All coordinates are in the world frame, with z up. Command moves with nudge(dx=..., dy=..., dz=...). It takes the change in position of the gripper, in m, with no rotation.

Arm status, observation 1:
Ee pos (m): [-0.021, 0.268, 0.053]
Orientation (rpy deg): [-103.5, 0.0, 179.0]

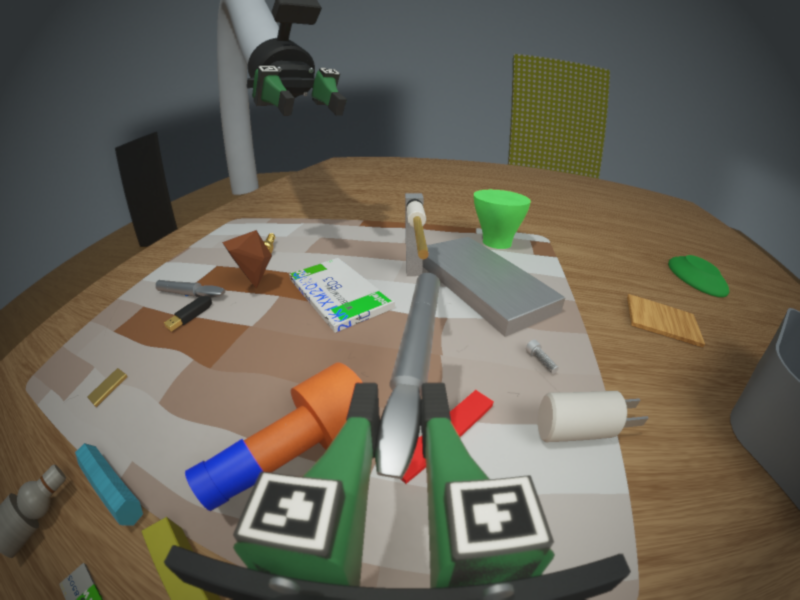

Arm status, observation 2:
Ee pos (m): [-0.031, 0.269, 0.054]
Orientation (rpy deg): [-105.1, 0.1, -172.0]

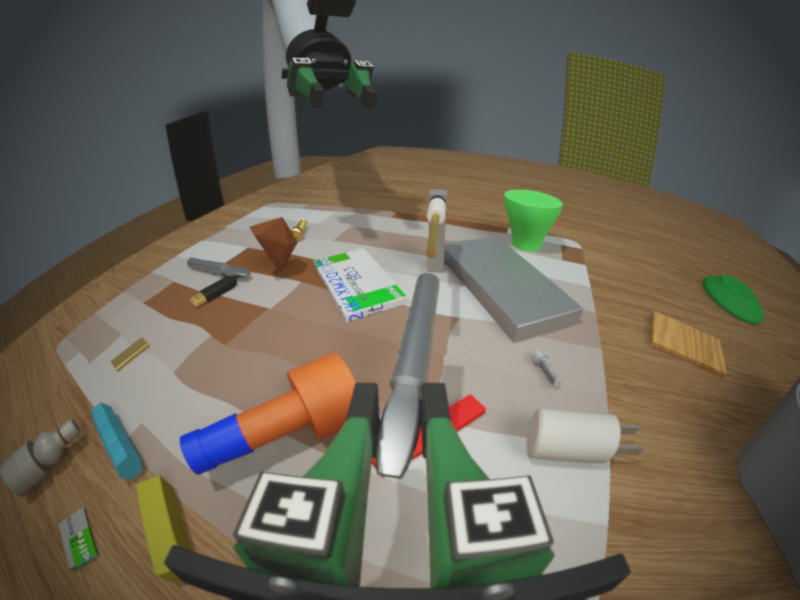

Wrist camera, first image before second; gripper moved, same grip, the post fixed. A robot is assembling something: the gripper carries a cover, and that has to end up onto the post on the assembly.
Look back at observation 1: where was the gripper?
[-0.021, 0.268, 0.053]

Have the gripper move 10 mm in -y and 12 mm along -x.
nudge(dx=-0.012, dy=-0.010, dz=0.000)
